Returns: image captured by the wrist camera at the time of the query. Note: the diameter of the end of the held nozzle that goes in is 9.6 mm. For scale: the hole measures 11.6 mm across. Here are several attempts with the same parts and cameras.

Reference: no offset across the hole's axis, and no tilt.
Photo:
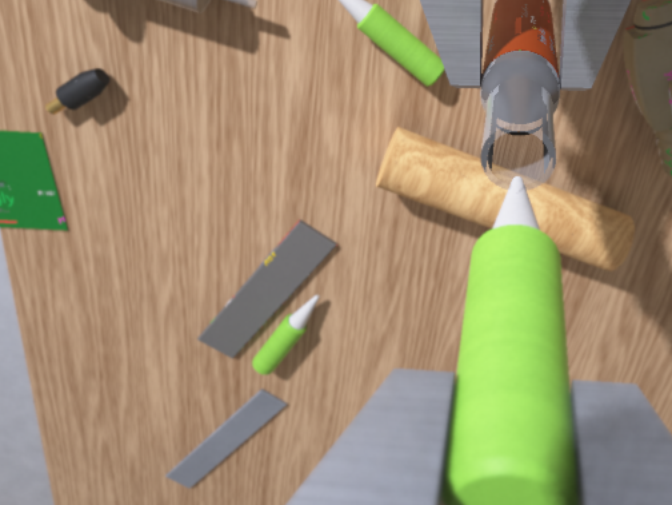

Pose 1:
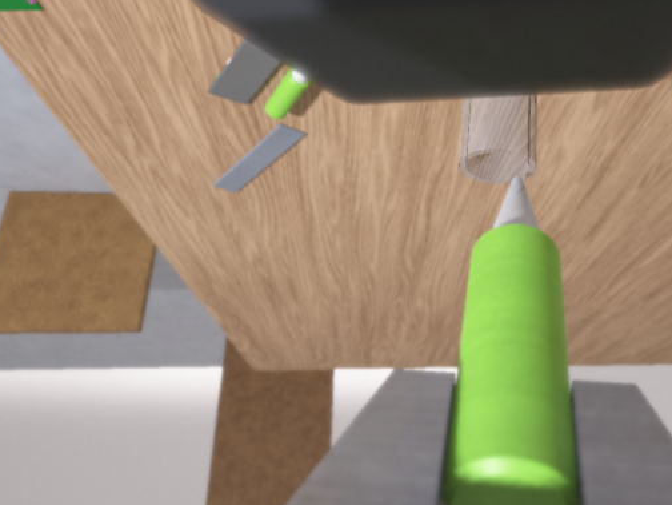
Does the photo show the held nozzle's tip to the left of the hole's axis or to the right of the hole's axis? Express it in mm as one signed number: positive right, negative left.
4
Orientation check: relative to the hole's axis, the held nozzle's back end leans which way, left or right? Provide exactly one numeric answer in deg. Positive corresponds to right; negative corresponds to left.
-1
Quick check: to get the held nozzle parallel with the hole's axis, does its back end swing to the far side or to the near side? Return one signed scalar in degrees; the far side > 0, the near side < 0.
34
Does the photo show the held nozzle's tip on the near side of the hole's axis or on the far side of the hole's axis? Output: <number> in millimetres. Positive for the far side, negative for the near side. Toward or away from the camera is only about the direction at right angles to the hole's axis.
-2
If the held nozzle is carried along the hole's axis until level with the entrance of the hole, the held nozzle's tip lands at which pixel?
(518, 163)
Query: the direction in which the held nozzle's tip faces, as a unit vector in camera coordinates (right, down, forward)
[0.09, -0.51, 0.86]

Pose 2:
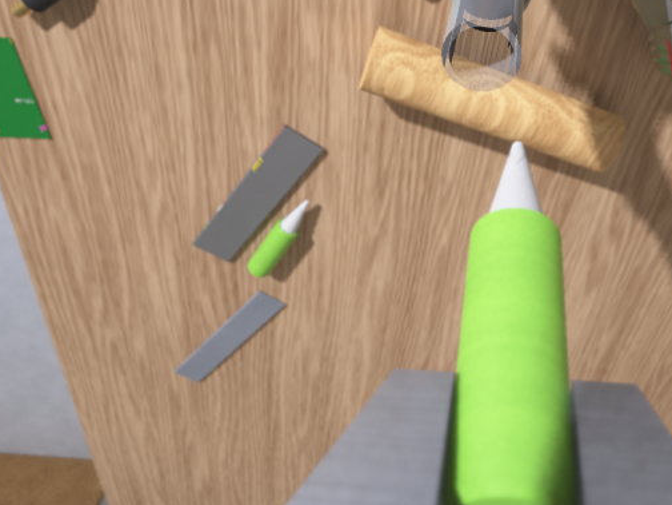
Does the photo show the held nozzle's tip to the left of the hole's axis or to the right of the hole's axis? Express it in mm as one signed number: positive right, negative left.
8
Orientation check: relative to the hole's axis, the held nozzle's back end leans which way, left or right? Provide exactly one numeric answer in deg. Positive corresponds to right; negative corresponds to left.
0
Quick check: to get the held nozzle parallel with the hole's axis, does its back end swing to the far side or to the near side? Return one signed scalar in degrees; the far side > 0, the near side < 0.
0
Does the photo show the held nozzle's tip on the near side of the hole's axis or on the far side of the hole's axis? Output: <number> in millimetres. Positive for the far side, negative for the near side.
10
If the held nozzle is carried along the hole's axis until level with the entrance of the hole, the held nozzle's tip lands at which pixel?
(519, 106)
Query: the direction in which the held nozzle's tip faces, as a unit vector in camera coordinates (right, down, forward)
[0.09, -0.63, 0.77]

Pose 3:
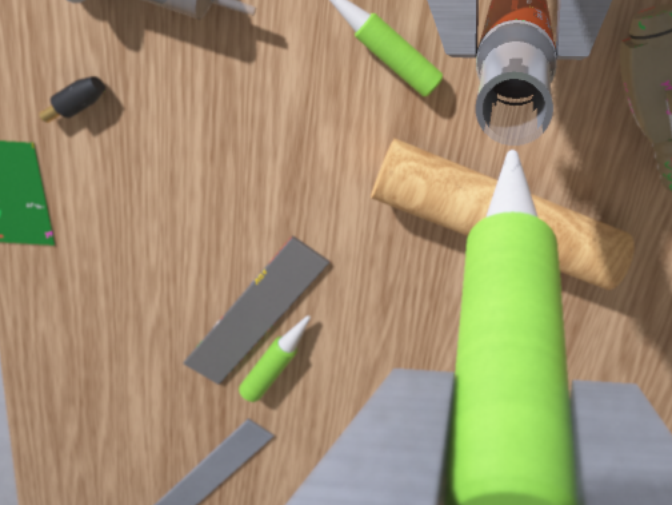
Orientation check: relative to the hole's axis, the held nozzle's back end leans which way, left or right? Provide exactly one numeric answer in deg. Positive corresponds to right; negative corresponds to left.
1
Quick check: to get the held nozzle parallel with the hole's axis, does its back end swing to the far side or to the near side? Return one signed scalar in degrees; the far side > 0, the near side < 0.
-11
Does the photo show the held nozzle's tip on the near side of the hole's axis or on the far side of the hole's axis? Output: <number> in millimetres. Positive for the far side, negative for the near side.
5
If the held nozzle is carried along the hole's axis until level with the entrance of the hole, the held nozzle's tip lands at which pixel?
(513, 134)
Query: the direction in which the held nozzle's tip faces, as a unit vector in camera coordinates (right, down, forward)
[0.07, -0.60, 0.80]

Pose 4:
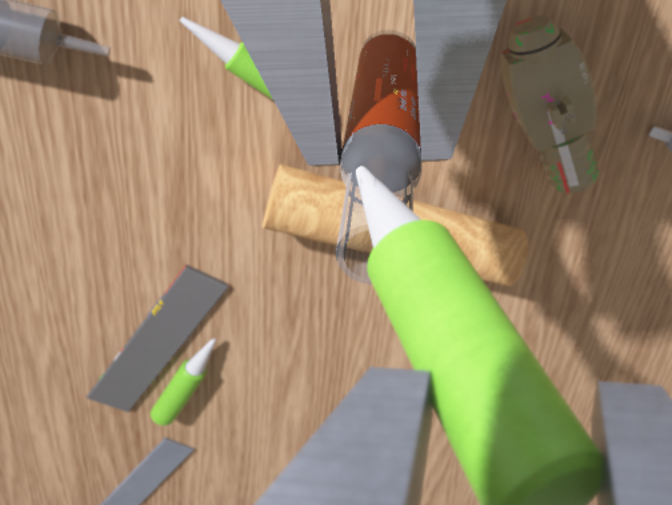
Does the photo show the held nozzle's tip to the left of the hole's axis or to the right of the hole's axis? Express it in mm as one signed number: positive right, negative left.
-4
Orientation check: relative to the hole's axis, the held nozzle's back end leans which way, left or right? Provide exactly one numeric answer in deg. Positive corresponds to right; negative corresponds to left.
22
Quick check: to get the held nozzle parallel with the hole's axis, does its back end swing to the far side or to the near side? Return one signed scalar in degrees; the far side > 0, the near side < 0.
-1
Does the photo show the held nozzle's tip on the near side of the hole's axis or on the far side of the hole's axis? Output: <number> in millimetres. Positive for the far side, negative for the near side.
-18
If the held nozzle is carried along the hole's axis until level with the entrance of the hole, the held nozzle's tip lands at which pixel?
(361, 169)
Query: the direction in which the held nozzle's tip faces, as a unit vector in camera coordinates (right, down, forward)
[-0.42, -0.54, 0.73]

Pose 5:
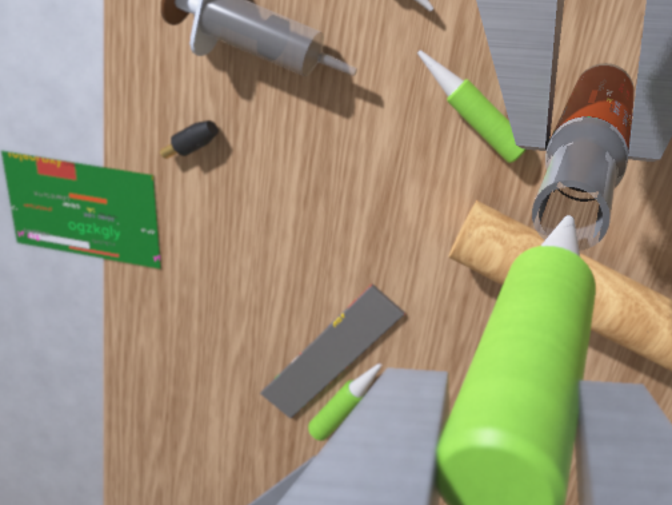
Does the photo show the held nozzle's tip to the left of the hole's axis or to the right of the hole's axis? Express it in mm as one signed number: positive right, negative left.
0
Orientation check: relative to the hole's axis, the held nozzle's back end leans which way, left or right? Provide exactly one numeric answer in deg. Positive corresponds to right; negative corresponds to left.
0
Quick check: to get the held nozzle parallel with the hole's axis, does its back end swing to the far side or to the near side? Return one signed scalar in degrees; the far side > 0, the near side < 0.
0
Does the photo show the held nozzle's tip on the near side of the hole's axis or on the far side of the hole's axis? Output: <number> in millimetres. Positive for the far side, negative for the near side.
0
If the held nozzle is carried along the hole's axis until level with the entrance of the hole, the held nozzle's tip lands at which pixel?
(570, 216)
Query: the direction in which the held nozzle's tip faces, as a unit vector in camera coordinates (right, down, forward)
[0.27, -0.36, 0.89]

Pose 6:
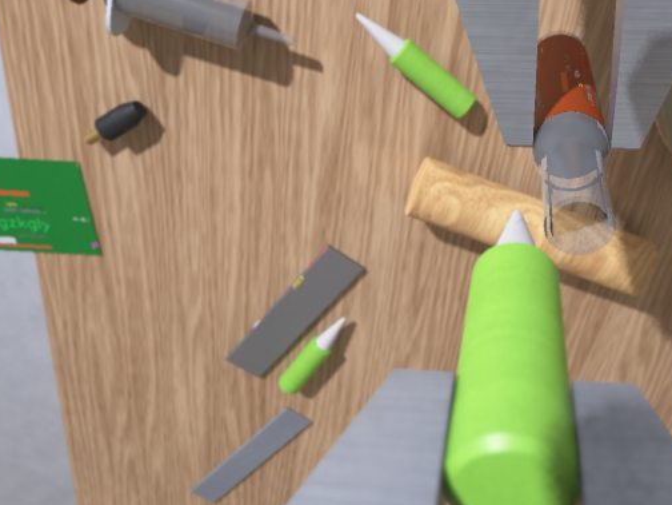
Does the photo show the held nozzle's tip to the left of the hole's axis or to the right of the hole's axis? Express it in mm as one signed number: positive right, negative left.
-12
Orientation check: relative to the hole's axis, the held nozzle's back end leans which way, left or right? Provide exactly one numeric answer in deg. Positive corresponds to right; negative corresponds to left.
1
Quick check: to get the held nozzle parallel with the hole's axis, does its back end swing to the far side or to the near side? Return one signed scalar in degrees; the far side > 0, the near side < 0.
8
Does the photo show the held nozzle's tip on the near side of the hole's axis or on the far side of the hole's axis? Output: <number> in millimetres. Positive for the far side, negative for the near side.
-9
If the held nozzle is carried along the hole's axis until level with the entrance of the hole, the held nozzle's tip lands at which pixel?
(517, 189)
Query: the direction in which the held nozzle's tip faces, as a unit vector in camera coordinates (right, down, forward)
[0.10, -0.38, 0.92]

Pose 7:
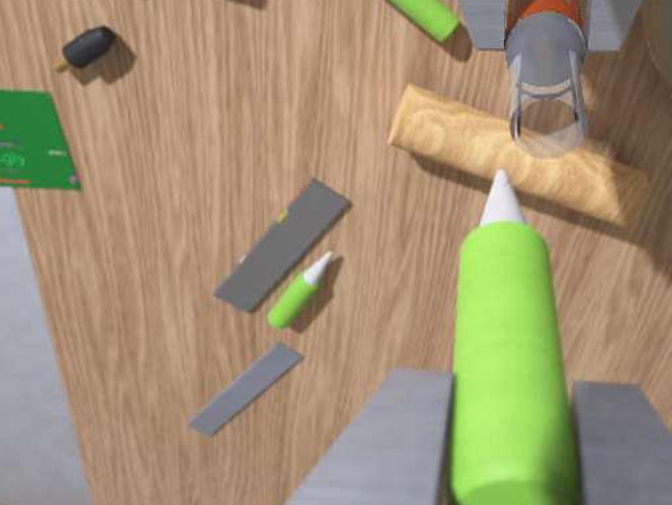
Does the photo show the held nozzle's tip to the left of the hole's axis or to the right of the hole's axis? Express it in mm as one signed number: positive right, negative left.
-8
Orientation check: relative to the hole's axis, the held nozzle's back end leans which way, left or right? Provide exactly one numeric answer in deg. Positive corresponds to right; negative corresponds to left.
3
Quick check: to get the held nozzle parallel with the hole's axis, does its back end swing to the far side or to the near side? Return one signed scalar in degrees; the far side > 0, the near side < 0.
3
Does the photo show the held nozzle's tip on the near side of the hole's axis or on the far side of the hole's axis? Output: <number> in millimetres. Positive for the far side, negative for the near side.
4
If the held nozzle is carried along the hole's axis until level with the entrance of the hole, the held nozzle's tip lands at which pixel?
(503, 143)
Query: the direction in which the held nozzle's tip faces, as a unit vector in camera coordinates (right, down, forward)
[0.04, -0.53, 0.85]
